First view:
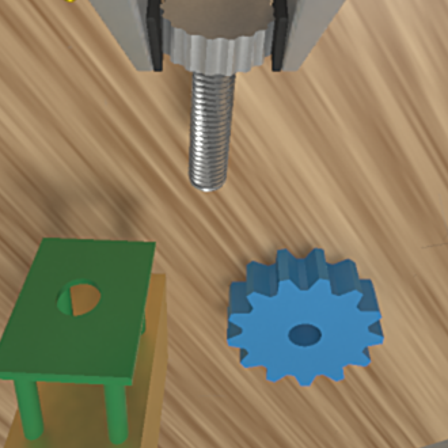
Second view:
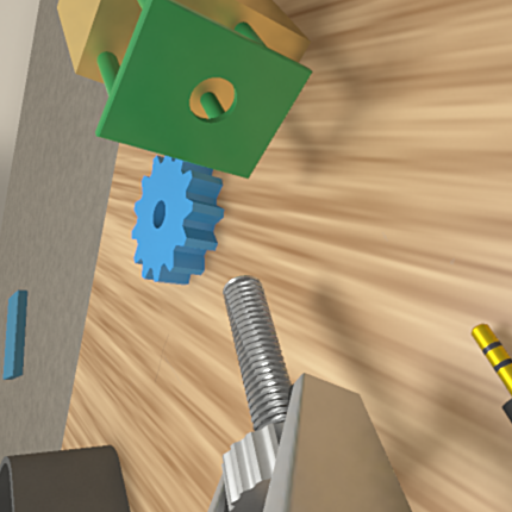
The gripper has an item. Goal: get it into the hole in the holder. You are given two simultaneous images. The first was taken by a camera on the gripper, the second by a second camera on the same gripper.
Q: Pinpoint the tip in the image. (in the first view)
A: (207, 177)

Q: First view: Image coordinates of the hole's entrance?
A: (78, 296)

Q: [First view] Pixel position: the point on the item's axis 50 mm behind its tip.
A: (218, 8)

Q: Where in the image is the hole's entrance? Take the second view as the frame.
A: (213, 101)

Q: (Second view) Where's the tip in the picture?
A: (242, 287)

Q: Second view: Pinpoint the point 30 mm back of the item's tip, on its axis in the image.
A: (270, 395)

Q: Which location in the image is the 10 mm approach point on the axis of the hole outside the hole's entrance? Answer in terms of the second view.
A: (227, 125)

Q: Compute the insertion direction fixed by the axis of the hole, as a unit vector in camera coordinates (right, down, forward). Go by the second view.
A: [-0.39, -0.71, 0.58]

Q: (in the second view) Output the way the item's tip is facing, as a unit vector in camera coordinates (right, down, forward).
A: [-0.26, -0.72, 0.64]

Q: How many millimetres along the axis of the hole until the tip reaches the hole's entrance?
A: 26.6 mm

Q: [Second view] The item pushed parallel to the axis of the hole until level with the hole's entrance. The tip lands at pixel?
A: (210, 217)

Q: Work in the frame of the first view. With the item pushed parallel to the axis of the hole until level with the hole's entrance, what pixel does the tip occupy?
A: (206, 255)

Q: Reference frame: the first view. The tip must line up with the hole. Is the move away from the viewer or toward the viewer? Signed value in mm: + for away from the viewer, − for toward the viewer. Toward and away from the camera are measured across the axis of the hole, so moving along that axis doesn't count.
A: -8.8

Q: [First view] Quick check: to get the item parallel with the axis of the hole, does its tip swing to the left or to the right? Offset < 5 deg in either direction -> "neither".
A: neither

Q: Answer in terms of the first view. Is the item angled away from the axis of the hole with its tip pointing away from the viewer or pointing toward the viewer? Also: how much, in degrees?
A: Away, 8 deg

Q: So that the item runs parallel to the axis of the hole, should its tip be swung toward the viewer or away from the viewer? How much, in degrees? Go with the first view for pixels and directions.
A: Toward, 8 deg

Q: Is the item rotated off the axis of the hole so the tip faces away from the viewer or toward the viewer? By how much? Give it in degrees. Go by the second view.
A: Away, 4 deg

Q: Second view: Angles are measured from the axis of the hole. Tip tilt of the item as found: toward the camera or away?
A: As found, the tip is tilted 4° away from the camera.
